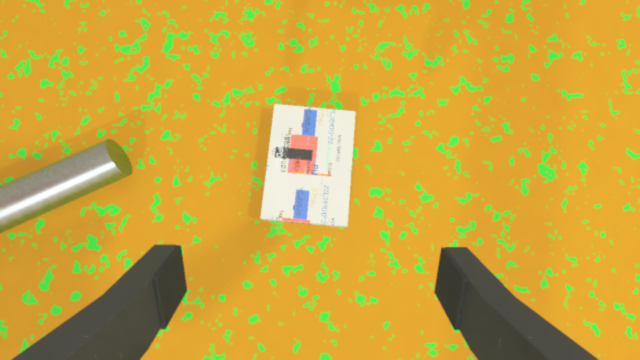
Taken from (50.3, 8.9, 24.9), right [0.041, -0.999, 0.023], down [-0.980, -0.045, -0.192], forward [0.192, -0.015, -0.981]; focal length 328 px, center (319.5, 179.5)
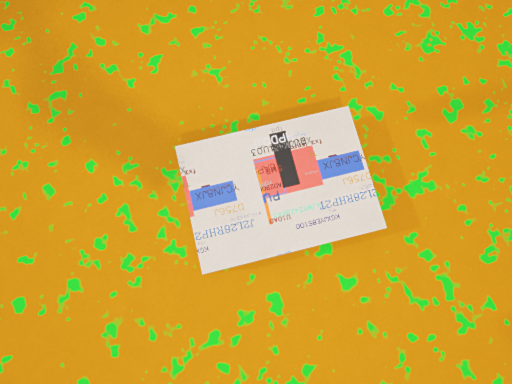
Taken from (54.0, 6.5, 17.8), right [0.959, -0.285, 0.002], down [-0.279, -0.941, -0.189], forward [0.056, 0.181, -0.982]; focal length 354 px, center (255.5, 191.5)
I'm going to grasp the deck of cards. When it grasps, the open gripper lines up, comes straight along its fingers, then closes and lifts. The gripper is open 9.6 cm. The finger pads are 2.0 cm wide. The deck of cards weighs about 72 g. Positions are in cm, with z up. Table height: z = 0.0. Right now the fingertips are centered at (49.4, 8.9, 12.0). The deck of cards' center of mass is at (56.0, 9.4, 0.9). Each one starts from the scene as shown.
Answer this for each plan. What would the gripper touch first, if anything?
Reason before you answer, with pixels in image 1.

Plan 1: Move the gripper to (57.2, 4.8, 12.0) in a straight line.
Path of the gripper's tip: (311, 269) to (416, 84)
Height above the table: 12.0 cm to 12.0 cm
Nothing is in the way.
Answer: Nothing

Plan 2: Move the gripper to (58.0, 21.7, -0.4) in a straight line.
Path of the gripper's tip: (311, 269) to (156, 138)
Height above the table: 12.0 cm to -0.4 cm
After 14.2 cm, a finger hits the steel rod at (95, 169).
Answer: The steel rod

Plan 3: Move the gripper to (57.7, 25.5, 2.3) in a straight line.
Path of the gripper's tip: (311, 269) to (83, 127)
Height above the table: 12.0 cm to 2.3 cm
Nothing is in the way.
Answer: Nothing

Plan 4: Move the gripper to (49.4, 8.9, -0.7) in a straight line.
Path of the gripper's tip: (311, 269) to (312, 256)
Height above the table: 12.0 cm to -0.7 cm
After 11.5 cm, a finger hits the table at (232, 268).
Answer: The table

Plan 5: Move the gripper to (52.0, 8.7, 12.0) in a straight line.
Path of the gripper's tip: (311, 269) to (320, 200)
Height above the table: 12.0 cm to 12.0 cm
Nothing is in the way.
Answer: Nothing
